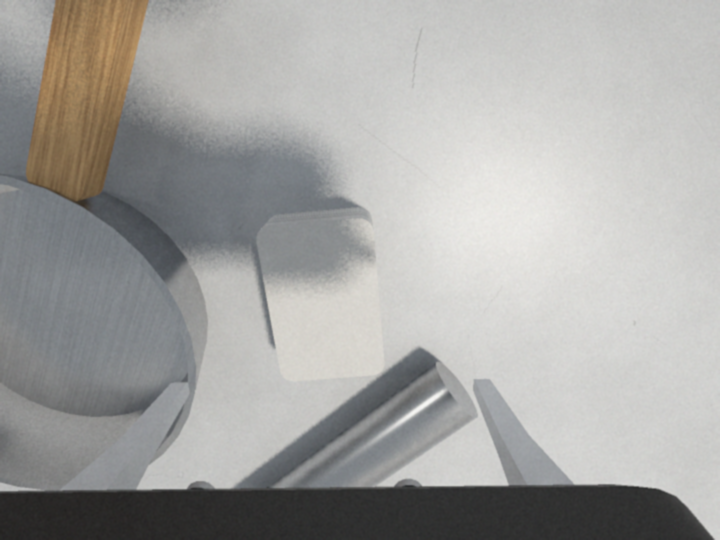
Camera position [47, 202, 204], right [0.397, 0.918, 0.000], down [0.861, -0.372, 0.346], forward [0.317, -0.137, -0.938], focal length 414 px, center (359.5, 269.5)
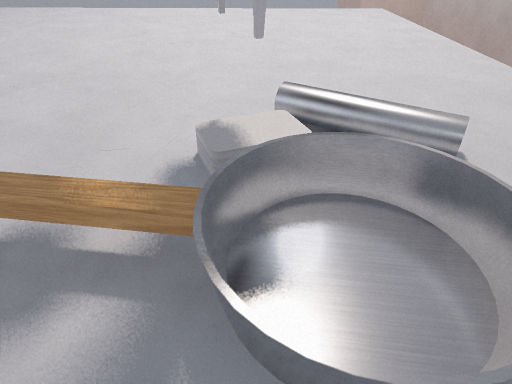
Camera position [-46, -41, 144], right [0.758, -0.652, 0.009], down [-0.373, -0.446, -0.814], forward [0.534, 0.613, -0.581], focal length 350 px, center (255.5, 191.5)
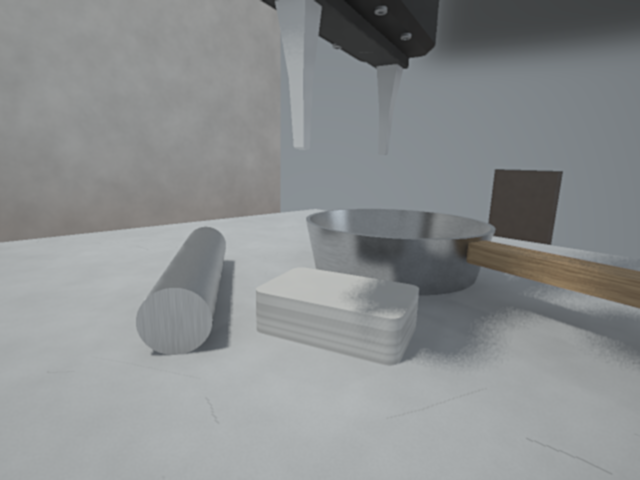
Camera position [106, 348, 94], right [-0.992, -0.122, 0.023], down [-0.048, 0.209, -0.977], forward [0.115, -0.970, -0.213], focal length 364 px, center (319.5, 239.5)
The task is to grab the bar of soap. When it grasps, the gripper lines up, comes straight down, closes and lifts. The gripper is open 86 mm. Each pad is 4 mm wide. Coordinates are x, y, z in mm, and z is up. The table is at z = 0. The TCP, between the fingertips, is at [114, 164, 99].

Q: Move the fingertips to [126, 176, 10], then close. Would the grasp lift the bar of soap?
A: No

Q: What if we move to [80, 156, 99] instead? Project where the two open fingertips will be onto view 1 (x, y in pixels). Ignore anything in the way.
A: [103, 304] and [410, 300]

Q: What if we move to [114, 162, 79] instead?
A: [205, 354] and [452, 351]
